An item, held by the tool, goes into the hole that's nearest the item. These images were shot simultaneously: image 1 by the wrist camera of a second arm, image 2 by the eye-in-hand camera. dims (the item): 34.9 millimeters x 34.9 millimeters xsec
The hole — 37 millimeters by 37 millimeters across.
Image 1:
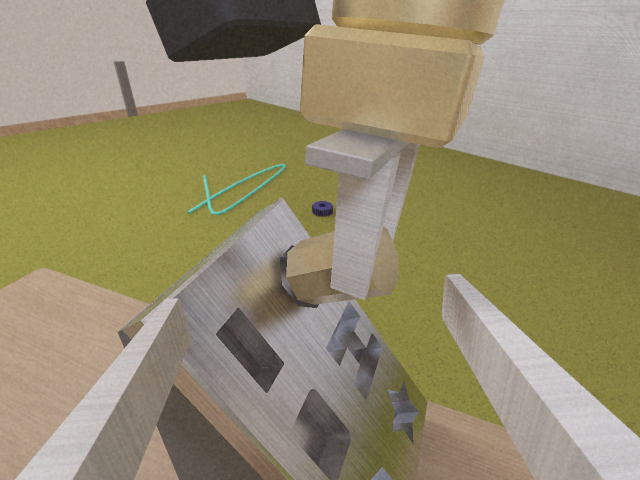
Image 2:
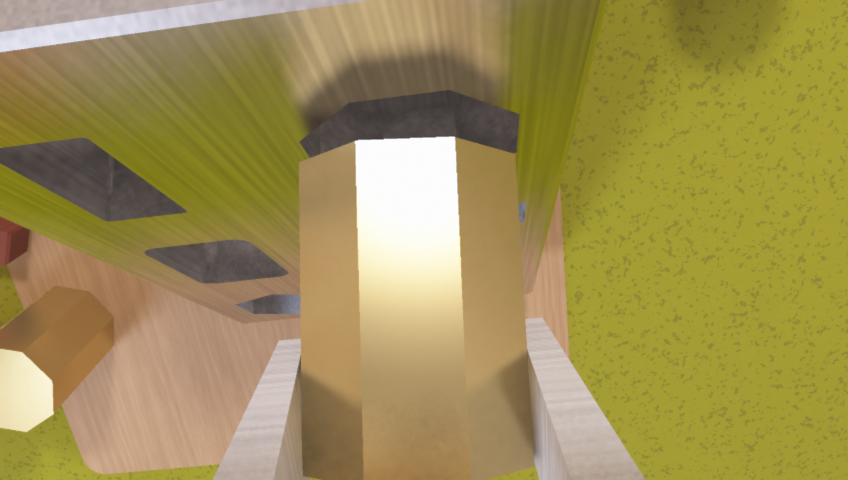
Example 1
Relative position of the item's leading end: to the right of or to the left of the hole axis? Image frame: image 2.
Left
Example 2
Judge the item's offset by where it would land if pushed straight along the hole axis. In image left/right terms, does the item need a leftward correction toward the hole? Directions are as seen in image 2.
No
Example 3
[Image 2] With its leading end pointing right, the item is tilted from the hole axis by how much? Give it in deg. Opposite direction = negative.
3
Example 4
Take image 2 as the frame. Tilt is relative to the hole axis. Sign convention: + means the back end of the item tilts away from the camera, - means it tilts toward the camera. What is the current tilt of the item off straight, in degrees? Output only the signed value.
+8
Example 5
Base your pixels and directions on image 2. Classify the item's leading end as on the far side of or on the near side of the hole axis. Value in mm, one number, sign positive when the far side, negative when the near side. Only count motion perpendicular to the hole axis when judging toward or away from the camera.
-1.7
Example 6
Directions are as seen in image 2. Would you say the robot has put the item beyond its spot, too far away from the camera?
No
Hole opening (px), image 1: [304, 276]
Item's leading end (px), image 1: [307, 272]
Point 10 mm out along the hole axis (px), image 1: [316, 271]
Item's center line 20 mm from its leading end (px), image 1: [335, 266]
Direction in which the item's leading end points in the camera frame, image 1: [-0.79, 0.21, 0.58]
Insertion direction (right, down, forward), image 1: [-0.74, 0.35, 0.57]
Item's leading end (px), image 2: [408, 169]
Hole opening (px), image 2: [413, 147]
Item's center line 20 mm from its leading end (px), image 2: [412, 285]
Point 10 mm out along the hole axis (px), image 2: [418, 200]
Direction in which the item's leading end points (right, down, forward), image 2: [-0.04, -0.99, 0.15]
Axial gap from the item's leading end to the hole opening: 4.9 mm
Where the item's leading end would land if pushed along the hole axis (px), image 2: [406, 143]
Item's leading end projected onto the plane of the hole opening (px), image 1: [301, 275]
